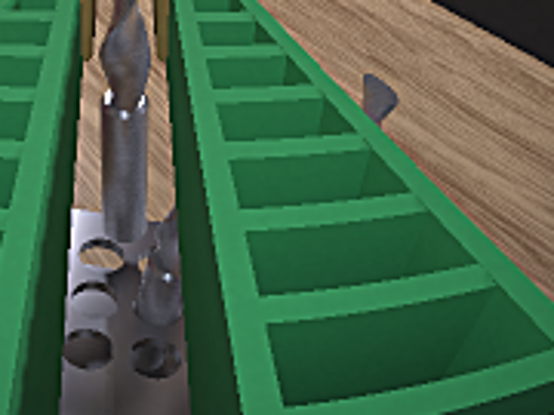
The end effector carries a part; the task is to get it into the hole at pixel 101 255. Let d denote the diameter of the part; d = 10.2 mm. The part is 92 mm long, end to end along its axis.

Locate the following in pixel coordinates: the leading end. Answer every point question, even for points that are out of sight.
(124, 229)
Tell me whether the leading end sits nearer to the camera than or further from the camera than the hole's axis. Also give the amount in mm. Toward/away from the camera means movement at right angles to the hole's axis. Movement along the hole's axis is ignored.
Further, 3.0 mm
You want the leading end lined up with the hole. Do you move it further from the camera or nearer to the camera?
Nearer
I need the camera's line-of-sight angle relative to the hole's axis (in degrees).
40°
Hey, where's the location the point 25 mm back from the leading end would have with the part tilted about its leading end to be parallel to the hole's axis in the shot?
(140, 156)
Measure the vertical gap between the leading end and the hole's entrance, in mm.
7.7 mm
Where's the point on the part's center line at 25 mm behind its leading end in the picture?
(124, 156)
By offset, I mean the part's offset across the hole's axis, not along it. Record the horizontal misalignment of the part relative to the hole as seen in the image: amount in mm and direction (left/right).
4.1 mm right
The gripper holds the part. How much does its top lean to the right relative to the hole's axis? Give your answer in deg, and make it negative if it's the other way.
-8
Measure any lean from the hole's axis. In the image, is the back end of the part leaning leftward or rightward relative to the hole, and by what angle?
Leftward, 8°
